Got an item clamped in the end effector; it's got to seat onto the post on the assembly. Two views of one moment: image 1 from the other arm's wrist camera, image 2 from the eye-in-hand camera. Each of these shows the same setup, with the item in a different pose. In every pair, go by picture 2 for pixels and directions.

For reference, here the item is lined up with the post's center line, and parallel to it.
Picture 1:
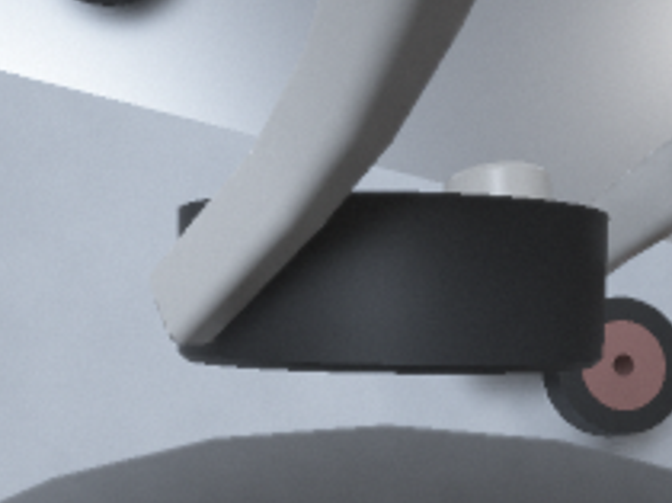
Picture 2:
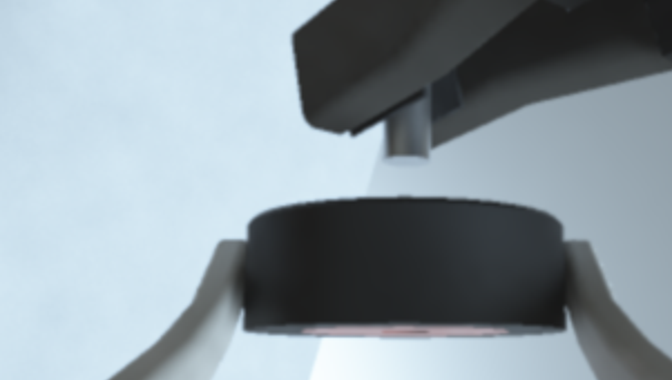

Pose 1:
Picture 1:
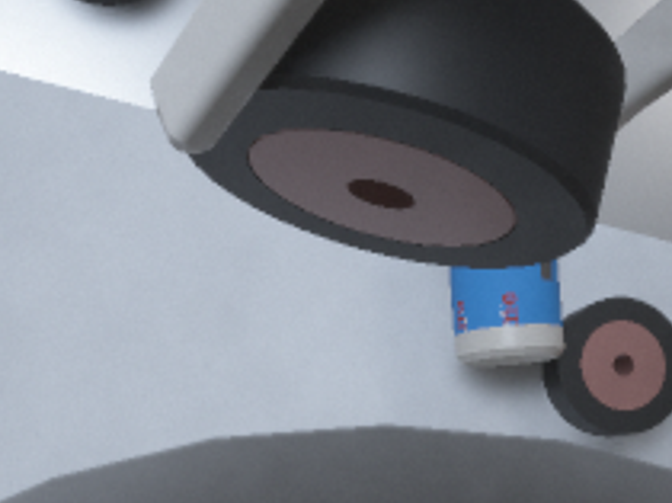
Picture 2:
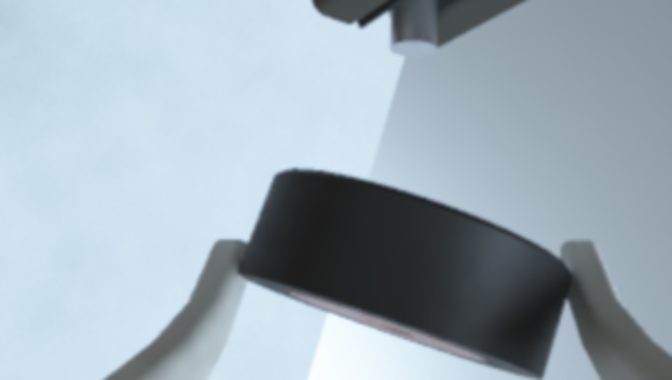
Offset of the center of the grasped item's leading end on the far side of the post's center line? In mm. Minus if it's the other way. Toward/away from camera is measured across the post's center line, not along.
0.2

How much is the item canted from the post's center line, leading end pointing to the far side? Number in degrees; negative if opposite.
0

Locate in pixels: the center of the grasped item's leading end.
(423, 225)

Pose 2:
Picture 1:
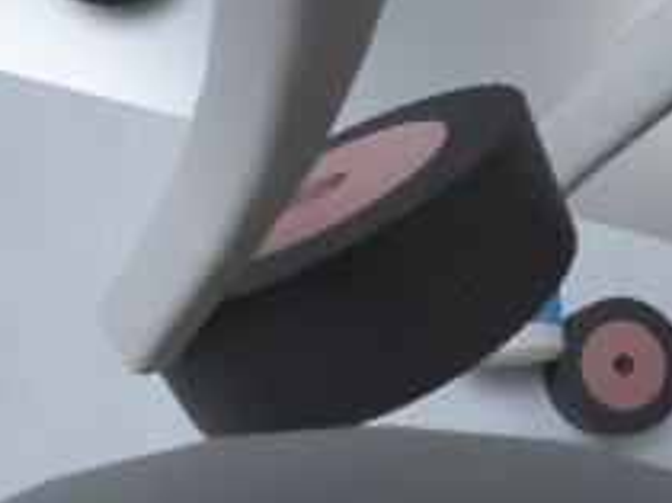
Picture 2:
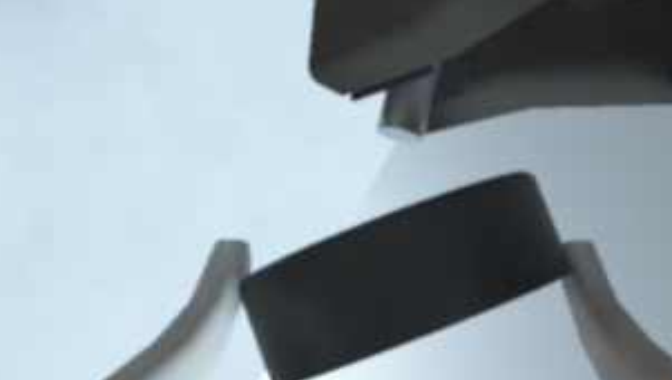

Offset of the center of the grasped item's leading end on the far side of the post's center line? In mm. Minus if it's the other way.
0.4

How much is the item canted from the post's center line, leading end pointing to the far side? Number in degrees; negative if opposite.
-4

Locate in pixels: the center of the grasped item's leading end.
(386, 227)

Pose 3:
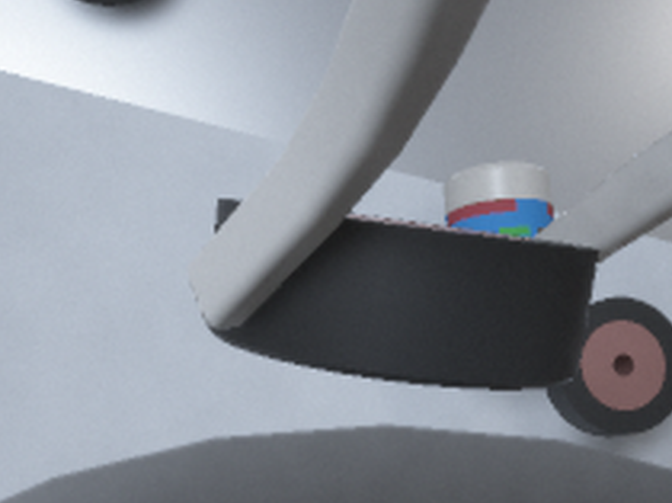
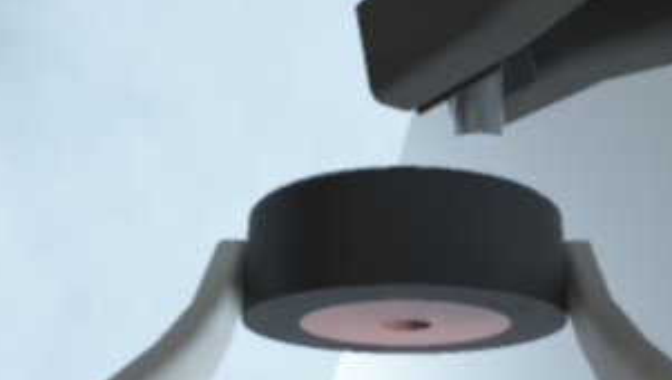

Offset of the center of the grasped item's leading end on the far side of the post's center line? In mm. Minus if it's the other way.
7.9

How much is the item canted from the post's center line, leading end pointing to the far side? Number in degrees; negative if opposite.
9

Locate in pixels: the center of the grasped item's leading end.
(406, 220)

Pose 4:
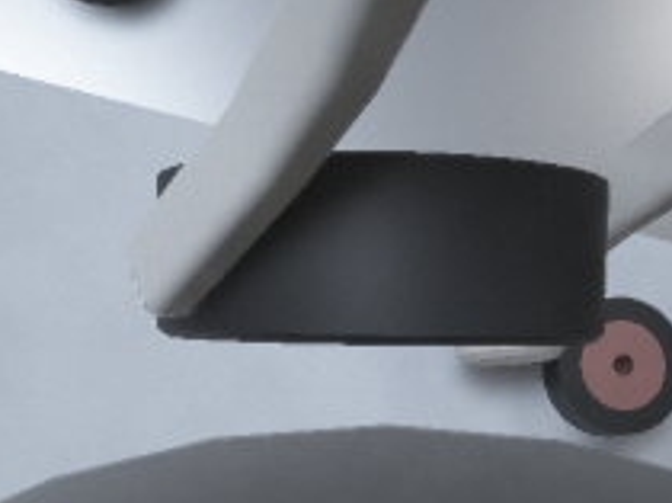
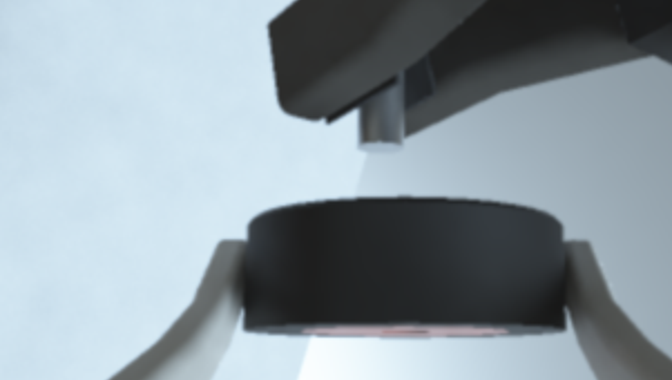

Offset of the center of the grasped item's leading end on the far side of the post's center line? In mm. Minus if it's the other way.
-2.1

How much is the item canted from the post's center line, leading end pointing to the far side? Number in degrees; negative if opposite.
0

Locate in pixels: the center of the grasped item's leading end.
(406, 223)

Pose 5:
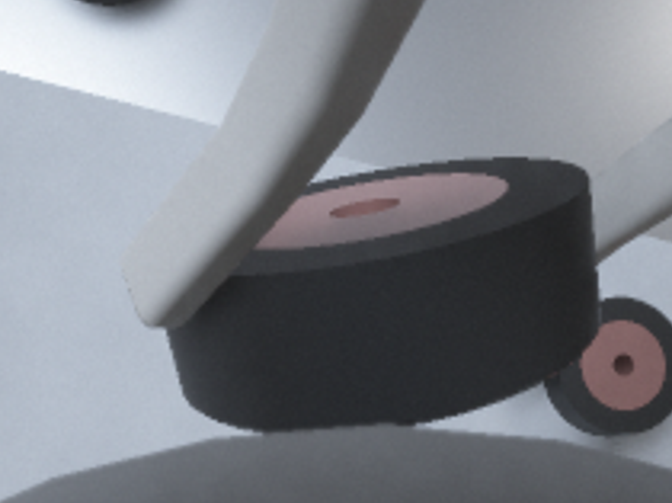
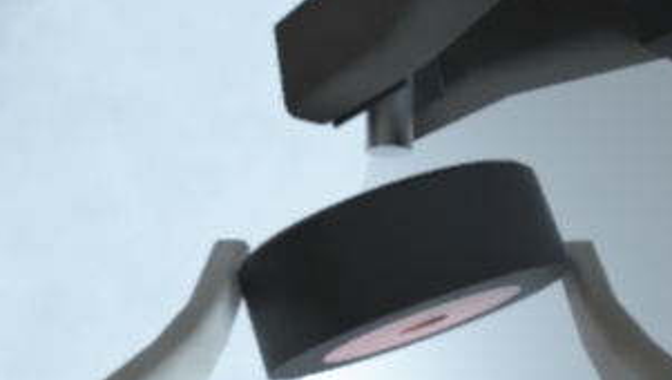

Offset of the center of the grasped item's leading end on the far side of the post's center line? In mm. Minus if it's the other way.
0.1

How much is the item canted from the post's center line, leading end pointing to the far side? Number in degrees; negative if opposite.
4

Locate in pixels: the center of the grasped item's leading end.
(387, 223)
